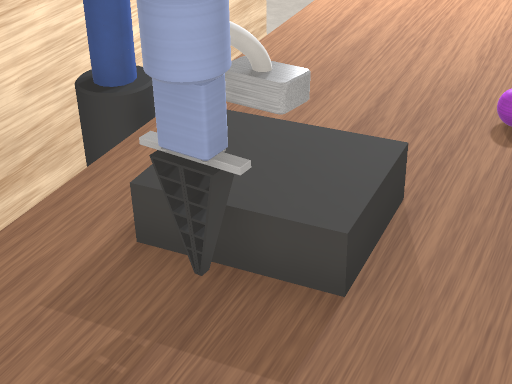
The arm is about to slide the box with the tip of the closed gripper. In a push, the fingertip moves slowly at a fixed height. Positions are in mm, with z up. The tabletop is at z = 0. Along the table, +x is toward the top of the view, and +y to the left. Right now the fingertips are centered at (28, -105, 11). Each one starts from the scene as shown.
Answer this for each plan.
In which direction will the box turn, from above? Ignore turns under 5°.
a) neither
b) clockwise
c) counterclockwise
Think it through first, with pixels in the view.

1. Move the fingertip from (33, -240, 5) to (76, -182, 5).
Center of mass: (274, 191)
Path: (383, 270) to (301, 239)
Looking along the push, its line passes 19 mm left of the center of mass.
Pushing on the left turns it clockwise.
Answer: b

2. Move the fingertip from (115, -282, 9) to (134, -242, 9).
Center of mass: (274, 191)
Path: (420, 207) to (369, 196)
Looking along the push, its line passes 53 mm right of the center of mass.
Pushing on the right turns it counterclockwise.
Answer: c
